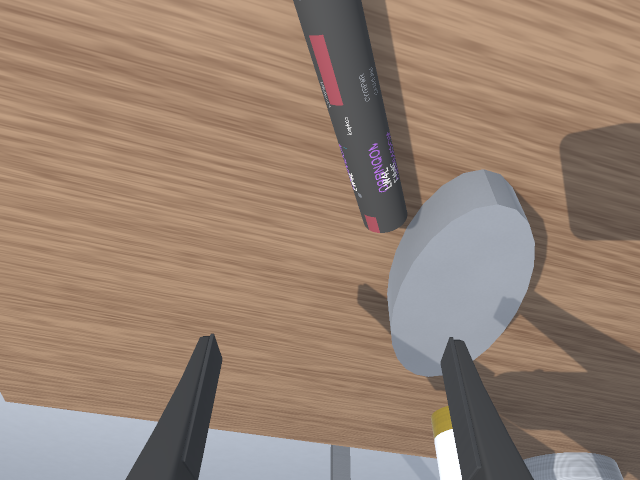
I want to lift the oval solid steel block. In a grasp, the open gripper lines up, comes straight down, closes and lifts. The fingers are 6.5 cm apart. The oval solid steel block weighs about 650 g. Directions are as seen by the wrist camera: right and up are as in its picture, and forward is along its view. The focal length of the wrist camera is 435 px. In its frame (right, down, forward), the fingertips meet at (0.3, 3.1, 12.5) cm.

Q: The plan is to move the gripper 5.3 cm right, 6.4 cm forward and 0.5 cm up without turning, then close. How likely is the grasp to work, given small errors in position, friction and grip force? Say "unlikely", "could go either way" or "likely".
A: likely

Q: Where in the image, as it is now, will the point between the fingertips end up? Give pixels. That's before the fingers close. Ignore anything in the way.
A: (449, 300)

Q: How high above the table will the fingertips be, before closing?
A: 0.9 cm

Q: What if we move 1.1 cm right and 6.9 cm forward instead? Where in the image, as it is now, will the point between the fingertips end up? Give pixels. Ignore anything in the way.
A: (352, 309)

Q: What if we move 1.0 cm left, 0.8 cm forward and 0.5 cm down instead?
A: (295, 357)

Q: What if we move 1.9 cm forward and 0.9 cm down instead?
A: (328, 360)

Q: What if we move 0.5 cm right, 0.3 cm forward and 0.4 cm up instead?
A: (348, 331)
